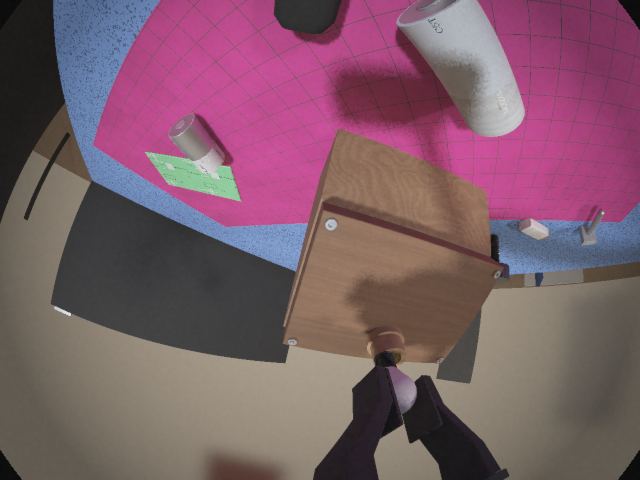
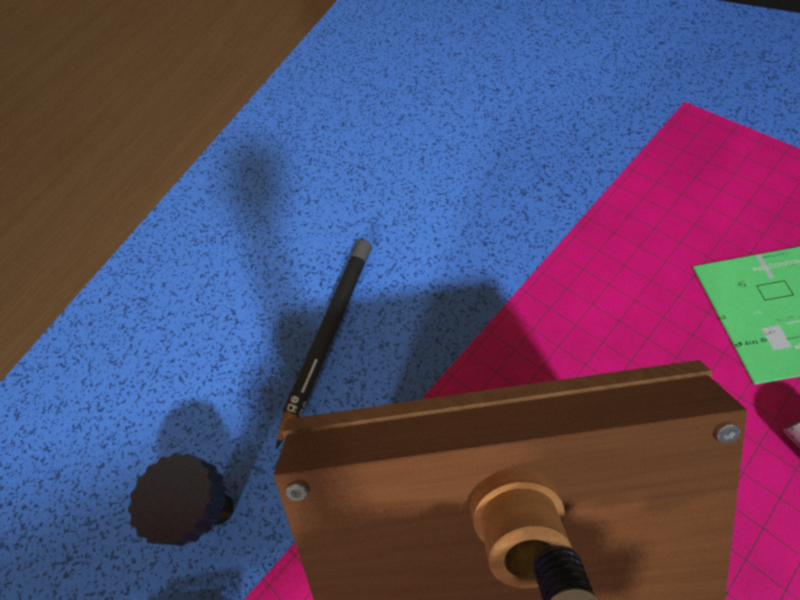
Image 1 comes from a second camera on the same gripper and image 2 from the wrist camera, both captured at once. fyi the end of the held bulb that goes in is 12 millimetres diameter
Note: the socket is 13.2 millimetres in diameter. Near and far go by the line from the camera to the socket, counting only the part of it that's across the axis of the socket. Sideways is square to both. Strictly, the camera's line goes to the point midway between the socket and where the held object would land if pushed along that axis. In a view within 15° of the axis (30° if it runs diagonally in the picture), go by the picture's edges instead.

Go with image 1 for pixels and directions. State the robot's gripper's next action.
Move the held bulb 4 mm right and 5 mm away from the camera. Then guide it straight in.
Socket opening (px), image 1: (390, 360)
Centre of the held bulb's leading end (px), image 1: (383, 357)
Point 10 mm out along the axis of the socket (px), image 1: (394, 372)
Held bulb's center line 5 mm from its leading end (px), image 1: (385, 363)
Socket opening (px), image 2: (530, 559)
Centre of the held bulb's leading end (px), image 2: (556, 562)
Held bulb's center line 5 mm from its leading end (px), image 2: (562, 580)
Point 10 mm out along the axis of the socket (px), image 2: (541, 597)
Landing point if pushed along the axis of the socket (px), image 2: (556, 561)
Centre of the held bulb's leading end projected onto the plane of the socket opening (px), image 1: (383, 357)
